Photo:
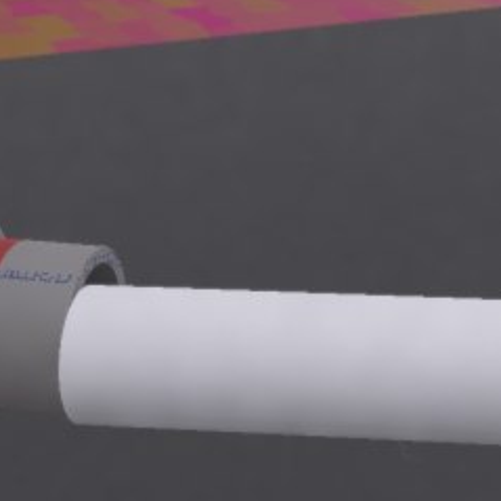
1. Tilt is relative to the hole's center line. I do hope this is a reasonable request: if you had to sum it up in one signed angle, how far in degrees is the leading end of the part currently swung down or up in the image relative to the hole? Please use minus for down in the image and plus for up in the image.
-2.7°
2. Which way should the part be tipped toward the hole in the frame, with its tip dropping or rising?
rising
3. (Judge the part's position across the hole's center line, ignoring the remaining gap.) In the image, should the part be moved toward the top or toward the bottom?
Top
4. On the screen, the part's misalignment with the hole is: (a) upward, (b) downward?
(b) downward
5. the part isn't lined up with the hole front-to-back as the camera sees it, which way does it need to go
back, away from the camera
